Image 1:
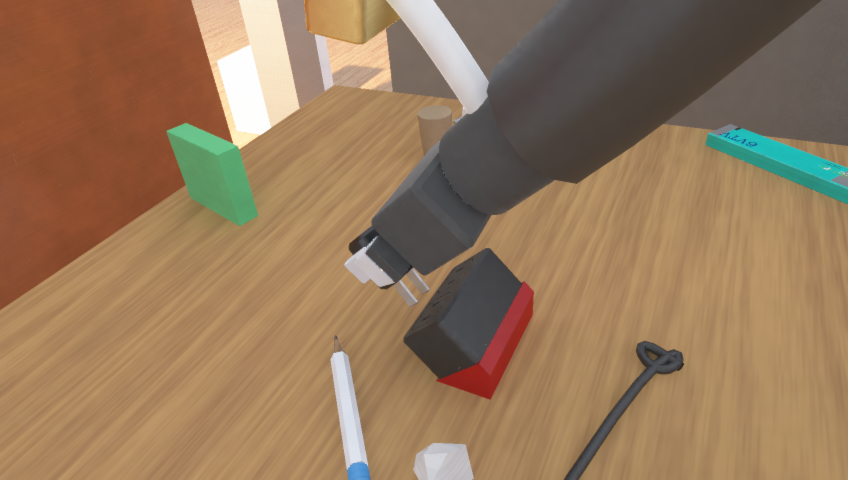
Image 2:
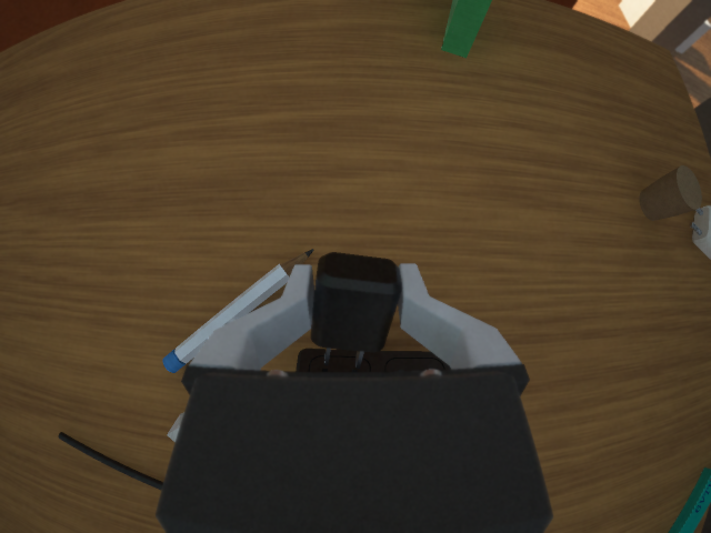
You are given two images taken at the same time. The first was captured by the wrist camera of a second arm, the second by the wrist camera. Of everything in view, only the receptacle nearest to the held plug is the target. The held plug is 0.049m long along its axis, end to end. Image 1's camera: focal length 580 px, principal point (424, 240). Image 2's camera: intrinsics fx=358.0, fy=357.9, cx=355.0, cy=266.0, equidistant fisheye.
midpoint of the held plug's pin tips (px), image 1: (420, 298)
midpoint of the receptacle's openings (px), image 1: (431, 310)
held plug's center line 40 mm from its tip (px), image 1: (375, 242)
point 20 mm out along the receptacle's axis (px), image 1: (407, 285)
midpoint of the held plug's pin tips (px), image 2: (342, 361)
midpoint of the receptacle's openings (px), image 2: (339, 375)
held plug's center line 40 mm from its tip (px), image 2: (356, 288)
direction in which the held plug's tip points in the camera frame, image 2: [-0.15, 0.79, 0.60]
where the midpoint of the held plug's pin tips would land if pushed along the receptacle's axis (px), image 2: (341, 374)
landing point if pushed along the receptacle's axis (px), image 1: (431, 310)
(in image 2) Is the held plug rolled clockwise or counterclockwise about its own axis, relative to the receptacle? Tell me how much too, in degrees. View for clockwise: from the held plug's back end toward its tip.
0°
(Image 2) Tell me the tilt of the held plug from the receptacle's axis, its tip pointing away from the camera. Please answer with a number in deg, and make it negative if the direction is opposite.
0
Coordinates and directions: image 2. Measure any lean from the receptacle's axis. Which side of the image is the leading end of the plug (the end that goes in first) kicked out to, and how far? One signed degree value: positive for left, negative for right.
6°
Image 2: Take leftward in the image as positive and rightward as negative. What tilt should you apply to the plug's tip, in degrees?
-6°
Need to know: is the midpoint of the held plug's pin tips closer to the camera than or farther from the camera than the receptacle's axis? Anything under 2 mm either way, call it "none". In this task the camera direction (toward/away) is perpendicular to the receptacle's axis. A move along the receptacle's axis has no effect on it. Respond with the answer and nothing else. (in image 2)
none
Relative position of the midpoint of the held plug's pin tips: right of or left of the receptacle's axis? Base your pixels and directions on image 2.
right
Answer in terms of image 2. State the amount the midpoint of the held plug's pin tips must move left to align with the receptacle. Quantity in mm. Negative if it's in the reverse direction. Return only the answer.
0.9
